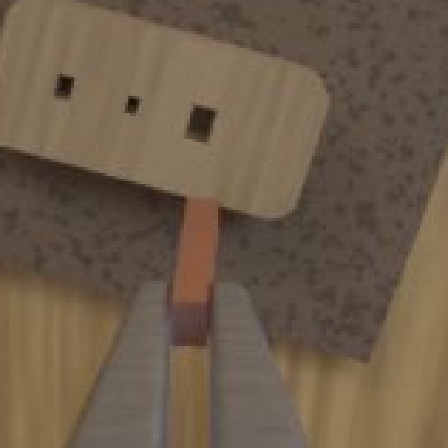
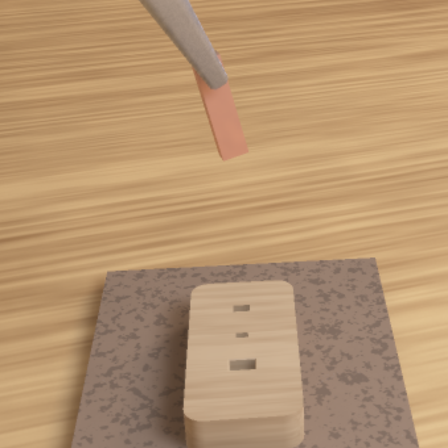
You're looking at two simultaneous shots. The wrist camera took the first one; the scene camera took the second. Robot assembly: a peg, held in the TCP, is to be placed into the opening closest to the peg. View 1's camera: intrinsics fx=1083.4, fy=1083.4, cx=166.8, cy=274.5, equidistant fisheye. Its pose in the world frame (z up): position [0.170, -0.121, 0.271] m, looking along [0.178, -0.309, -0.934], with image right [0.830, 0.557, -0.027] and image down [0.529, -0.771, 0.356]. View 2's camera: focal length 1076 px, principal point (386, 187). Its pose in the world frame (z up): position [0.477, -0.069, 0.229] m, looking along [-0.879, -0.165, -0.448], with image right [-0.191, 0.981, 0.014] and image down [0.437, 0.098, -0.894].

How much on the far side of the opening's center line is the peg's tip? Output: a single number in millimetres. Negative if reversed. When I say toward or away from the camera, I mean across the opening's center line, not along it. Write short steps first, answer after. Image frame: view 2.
View 2: tip at (234, 153), opening at (242, 364)
View 1: tip at (202, 218), opening at (200, 124)
Let g be the gap along the axis, d the offset away from view 2's camera, and s the offset to the right in view 2
s ≈ 1.1 mm
In view 2 it looks 61.6 mm out along the axis: 0.81 g + 0.58 d = 61.6
In view 1 it looks 0.2 mm across the axis (right is positive): -0.96 d + 0.27 s = 0.2
Solving: g = 76.0 mm, d = 0.1 mm
Final answer: 0.1
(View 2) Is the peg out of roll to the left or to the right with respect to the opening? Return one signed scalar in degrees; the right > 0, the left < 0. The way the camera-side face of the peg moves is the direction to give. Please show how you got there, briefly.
Across its tip, its midline runs from (221, 158) to (246, 149)
Matched to the opening, that would run from (221, 156) to (247, 150)
So it's rolled about 15° to the right
Final answer: 15
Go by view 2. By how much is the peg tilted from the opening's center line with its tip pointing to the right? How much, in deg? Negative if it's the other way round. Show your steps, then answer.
Tip at (234, 153)
20 mm back along its center line: (215, 92)
If it were straight, that would be at (230, 90)
The difference has a component of 15.2 px to the left
At about 3.53 px/mm, that's 15.2 / 3.53 = 4.3 mm
Its rear end leans asin(4.3 / 20) = 12° that way, so its tip points to the right
Final answer: 12
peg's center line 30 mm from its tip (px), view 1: (189, 319)
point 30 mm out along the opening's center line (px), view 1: (200, 156)
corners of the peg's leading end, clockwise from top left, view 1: (187, 197), (218, 198), (217, 239), (187, 237)
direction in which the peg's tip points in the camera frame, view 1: [0.09, -0.54, 0.84]
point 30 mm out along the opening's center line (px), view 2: (237, 286)
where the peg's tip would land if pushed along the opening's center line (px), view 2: (245, 363)
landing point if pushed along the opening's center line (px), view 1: (201, 120)
